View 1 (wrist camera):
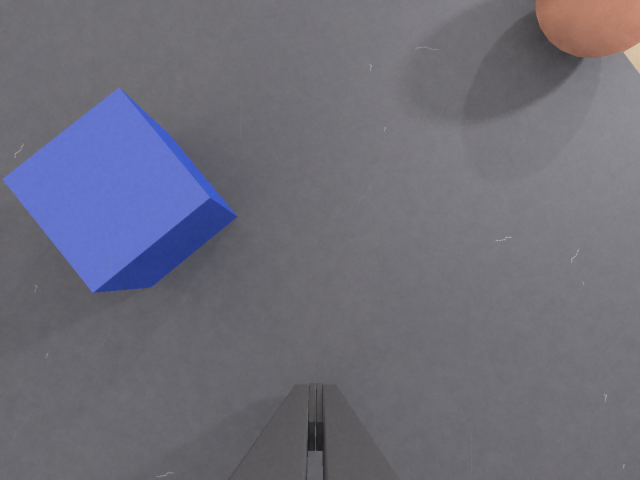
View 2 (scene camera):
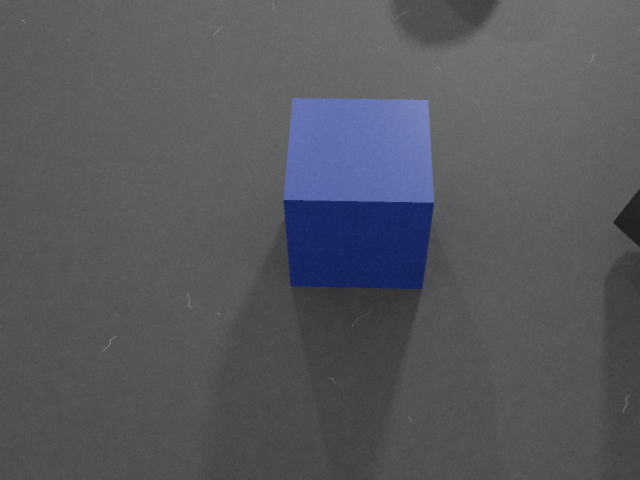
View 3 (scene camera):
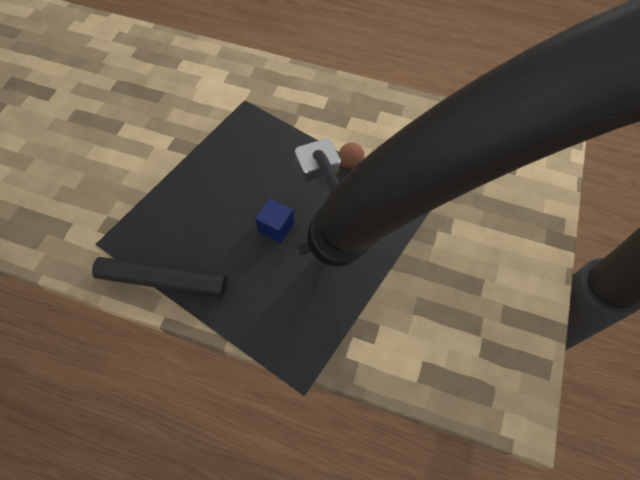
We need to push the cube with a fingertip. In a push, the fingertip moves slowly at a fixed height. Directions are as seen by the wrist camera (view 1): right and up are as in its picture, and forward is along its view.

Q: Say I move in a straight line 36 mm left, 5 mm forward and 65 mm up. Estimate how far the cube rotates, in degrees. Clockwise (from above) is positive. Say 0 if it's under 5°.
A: -8

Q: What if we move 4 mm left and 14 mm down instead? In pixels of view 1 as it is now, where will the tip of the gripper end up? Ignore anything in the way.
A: [303, 437]
